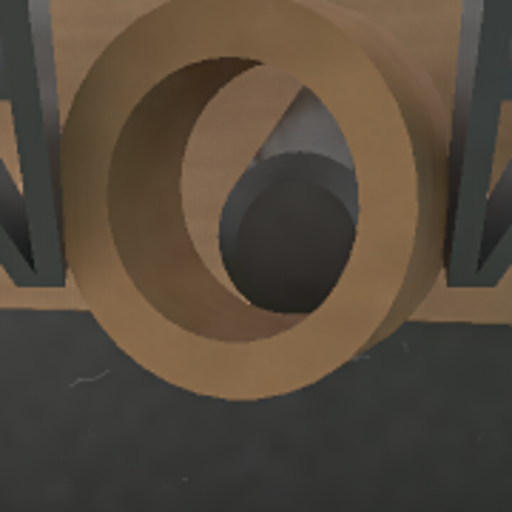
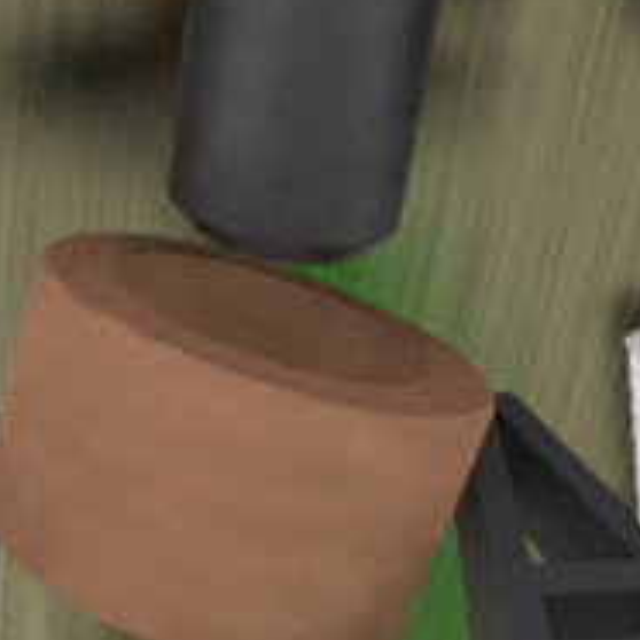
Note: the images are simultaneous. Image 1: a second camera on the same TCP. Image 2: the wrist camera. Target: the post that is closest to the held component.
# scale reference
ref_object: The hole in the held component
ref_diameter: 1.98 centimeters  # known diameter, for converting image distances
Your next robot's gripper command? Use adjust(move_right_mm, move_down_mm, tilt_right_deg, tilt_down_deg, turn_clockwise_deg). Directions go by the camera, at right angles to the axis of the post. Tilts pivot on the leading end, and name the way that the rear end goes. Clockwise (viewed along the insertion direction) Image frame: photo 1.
adjust(0.1, 5.2, 11, 8, 0)
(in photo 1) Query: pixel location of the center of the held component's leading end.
(292,191)
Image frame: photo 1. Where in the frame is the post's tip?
(297,245)
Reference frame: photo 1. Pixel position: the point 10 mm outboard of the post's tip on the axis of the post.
(283,276)
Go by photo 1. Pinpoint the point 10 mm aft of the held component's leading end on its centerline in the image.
(253,199)
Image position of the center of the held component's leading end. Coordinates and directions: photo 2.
(273,314)
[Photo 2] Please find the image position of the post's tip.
(279,232)
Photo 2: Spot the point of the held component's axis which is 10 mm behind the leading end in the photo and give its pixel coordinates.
(222,463)
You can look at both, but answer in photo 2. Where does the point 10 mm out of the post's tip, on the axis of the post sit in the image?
(257,375)
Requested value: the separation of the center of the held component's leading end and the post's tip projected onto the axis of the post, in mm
3.4 mm
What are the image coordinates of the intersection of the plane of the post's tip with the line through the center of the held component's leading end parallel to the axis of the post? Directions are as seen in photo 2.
(281,262)
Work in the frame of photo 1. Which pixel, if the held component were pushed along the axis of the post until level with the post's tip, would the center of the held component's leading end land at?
(296,182)
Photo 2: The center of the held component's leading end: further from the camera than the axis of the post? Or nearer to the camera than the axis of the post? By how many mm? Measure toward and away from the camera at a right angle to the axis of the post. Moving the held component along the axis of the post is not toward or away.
Nearer, 5.2 mm
